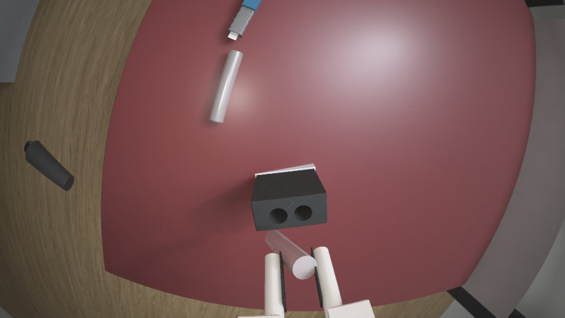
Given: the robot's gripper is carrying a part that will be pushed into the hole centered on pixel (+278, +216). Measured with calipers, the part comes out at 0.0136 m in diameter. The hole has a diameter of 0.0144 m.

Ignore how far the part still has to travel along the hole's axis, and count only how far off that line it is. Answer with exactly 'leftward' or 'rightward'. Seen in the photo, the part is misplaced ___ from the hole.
leftward
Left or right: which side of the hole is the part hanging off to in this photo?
left
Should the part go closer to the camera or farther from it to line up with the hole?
Closer
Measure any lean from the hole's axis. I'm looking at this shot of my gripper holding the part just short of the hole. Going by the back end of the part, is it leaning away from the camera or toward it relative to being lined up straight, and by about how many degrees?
Toward the camera, 22.0°
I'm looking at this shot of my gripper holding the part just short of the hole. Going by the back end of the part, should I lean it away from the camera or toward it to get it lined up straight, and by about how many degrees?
Away from the camera, 22.0°
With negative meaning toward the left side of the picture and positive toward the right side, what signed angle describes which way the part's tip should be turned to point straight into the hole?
+14.9°
